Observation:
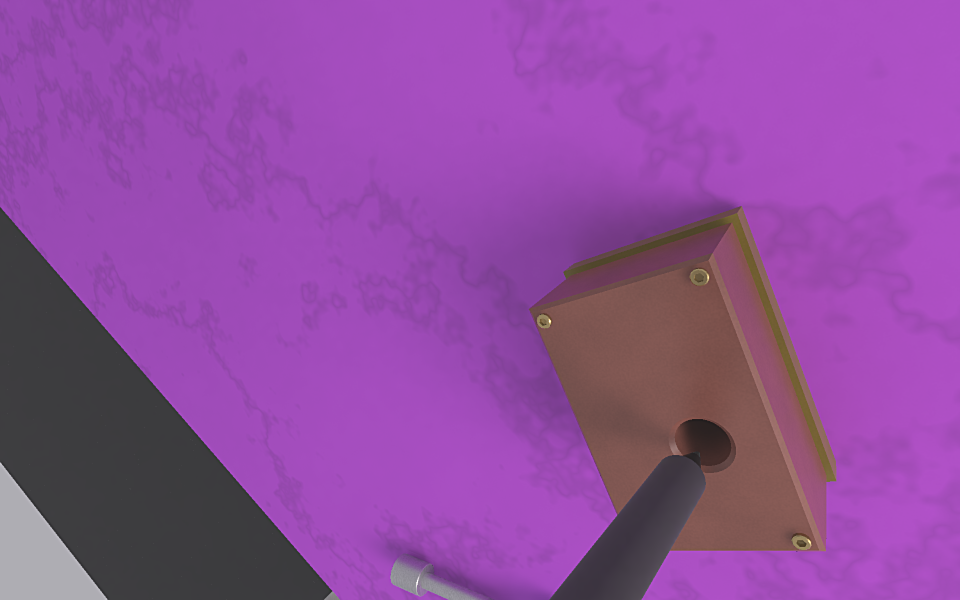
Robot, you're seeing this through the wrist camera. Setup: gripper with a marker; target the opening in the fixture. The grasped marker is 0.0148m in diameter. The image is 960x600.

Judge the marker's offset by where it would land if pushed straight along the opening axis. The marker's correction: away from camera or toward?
Toward the camera.

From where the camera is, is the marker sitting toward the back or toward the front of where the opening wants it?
back

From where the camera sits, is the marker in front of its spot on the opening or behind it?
behind

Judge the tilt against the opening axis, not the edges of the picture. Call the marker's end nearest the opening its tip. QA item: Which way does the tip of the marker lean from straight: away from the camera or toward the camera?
The tip leans 9° away from the camera.

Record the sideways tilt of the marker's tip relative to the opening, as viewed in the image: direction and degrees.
Right, 6°

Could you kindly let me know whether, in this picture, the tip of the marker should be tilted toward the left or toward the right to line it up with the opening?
The tip should be tilted toward the left.

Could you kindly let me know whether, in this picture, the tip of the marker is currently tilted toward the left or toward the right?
The tip is tilted toward the right.
